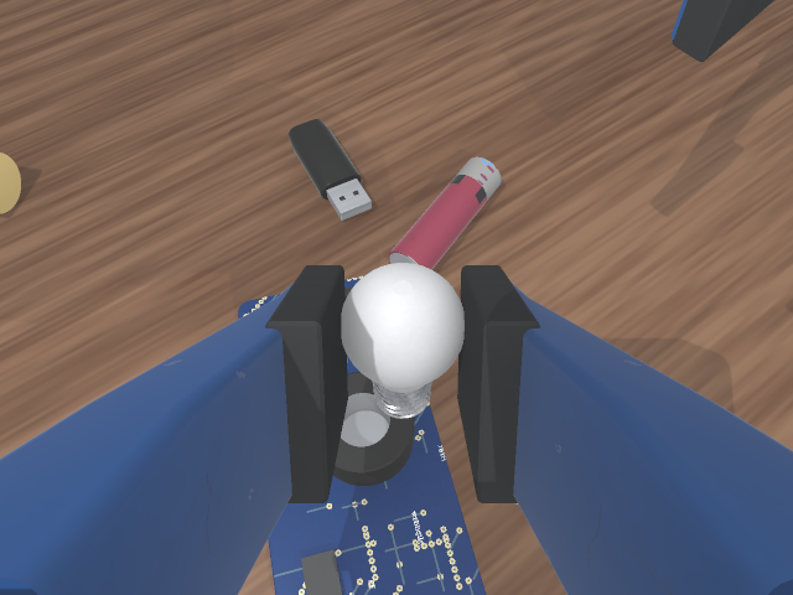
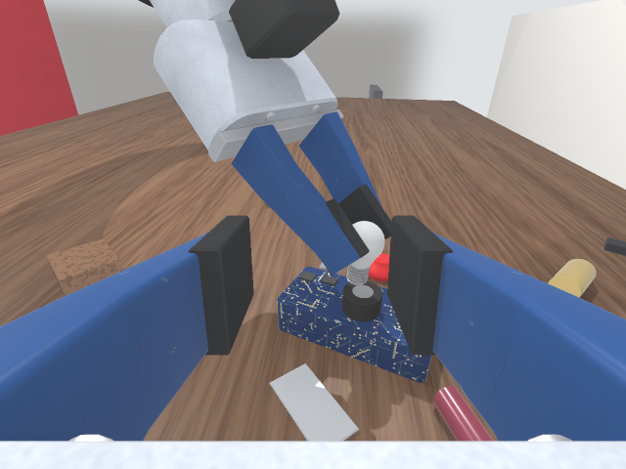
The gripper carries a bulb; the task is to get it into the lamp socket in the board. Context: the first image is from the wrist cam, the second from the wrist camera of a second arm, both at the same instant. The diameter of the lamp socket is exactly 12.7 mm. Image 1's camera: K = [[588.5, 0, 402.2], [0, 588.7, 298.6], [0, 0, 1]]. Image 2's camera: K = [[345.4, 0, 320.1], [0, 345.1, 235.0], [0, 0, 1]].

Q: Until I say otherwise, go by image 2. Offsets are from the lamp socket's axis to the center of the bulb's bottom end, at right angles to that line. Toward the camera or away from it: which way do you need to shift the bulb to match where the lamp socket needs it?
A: Away
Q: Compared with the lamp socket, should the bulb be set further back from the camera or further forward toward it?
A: Further back
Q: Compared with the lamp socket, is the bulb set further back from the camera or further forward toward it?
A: Further forward
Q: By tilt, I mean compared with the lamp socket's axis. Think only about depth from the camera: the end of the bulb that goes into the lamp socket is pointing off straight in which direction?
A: Away from the camera
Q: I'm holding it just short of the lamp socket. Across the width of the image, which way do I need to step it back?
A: To the right.
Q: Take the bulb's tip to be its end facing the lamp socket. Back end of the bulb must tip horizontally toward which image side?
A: Left
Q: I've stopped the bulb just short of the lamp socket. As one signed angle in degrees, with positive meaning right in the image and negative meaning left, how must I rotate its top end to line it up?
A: -5°
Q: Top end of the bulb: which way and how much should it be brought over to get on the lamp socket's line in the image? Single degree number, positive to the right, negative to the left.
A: -5°
